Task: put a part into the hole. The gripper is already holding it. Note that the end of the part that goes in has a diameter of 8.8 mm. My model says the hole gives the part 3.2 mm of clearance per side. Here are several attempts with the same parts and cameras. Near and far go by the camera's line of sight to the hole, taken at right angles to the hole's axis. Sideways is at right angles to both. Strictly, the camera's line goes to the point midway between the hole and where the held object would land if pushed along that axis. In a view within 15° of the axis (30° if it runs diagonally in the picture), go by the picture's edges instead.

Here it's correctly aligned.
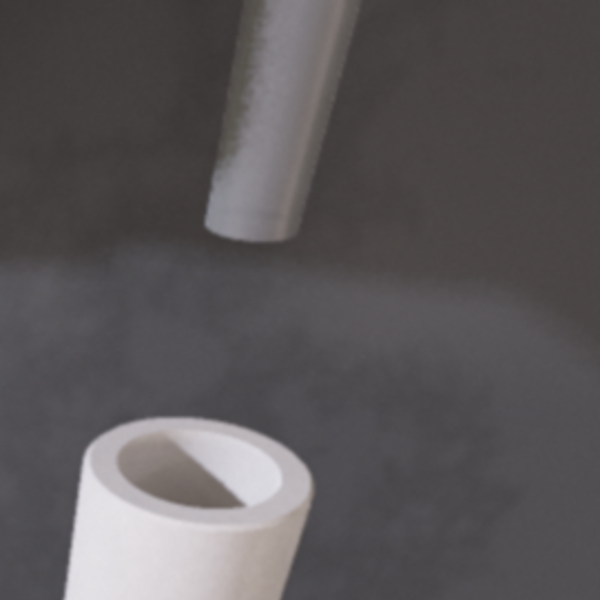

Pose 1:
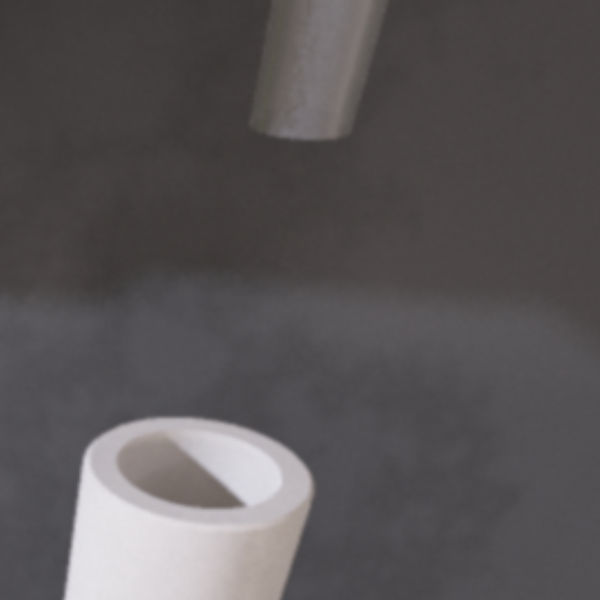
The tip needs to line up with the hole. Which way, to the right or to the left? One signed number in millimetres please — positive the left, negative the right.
1.8

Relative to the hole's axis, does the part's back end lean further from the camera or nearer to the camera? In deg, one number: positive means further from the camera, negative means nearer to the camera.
0

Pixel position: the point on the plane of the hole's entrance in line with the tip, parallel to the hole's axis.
[216, 474]

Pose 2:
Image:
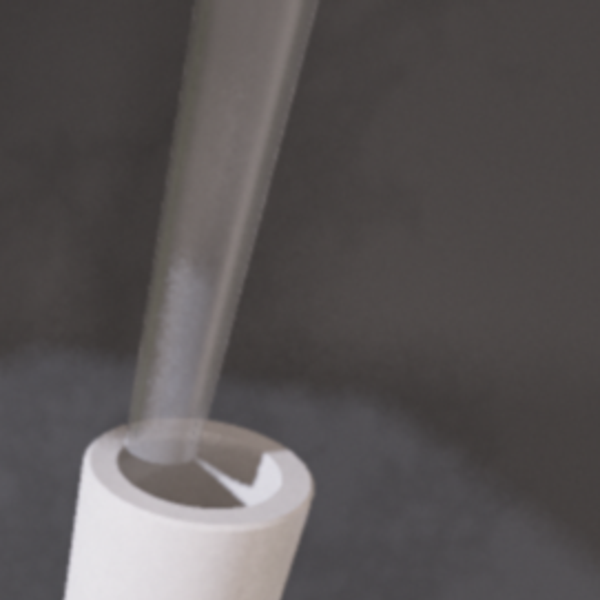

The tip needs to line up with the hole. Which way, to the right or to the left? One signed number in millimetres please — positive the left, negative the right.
-3.7

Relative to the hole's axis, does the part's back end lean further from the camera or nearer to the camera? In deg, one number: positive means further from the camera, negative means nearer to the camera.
0

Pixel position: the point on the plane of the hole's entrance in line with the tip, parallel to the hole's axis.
[161, 448]

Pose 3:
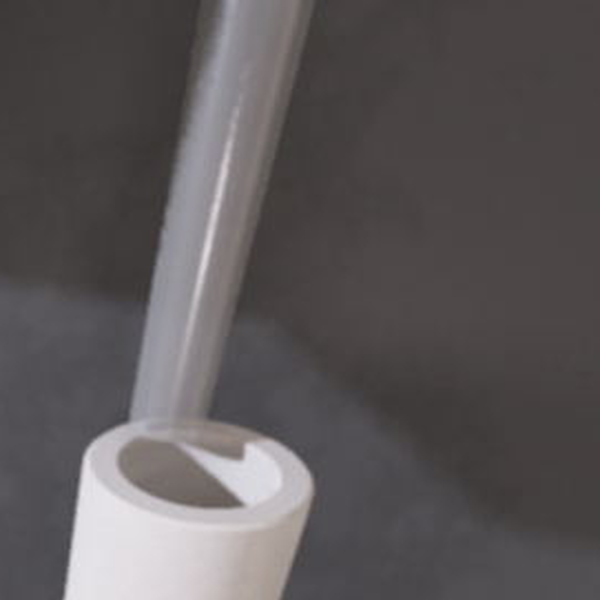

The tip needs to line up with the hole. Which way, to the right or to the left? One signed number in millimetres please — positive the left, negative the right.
-3.7

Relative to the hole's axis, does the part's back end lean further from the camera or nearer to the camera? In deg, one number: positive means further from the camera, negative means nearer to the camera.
9

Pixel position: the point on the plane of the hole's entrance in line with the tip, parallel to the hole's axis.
[163, 437]

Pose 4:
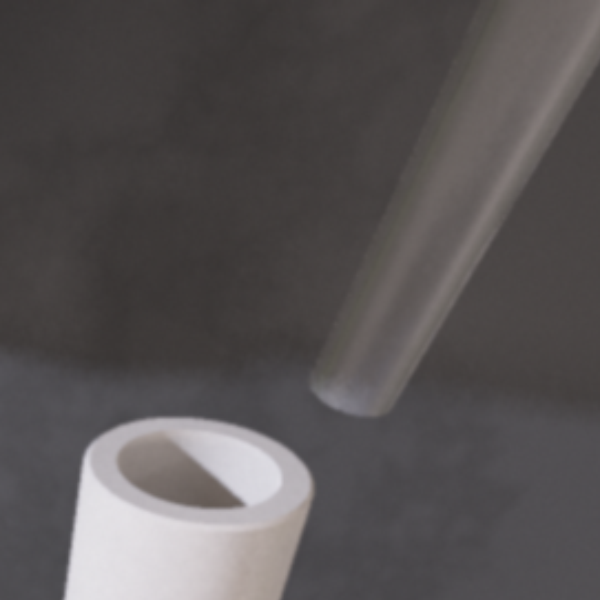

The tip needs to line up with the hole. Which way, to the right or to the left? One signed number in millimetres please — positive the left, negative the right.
10.9

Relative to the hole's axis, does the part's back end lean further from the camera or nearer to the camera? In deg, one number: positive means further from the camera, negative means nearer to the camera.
-4

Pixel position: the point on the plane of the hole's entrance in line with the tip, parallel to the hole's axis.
[318, 489]

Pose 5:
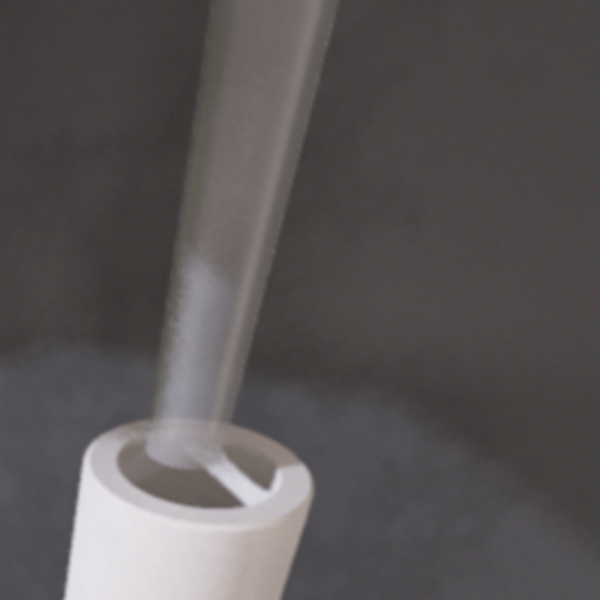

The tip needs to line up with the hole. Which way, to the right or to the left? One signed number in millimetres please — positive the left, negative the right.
-1.6

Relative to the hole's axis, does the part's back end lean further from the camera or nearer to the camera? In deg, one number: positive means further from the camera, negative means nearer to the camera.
0

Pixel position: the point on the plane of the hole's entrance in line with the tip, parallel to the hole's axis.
[180, 461]

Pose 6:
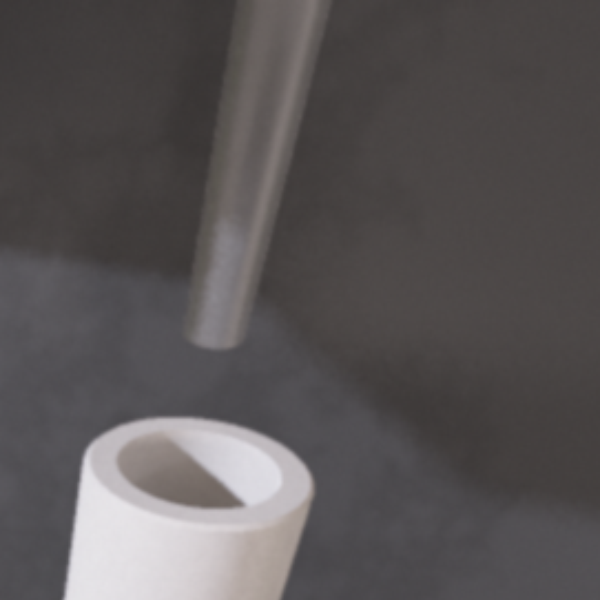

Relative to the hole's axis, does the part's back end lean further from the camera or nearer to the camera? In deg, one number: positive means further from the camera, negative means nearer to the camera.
-4

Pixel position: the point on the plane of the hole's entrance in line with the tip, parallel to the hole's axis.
[211, 343]

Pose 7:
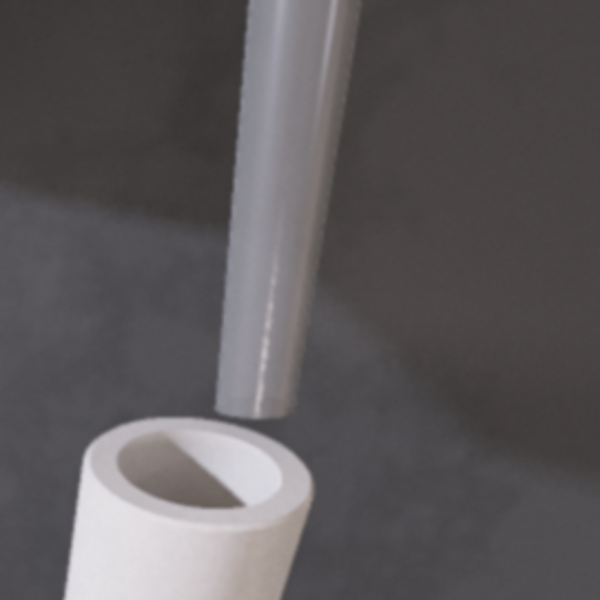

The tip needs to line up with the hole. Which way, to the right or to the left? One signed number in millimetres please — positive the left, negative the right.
3.8

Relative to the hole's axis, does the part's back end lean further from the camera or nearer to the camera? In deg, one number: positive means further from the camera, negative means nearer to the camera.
12

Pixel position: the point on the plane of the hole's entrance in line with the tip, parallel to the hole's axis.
[245, 447]
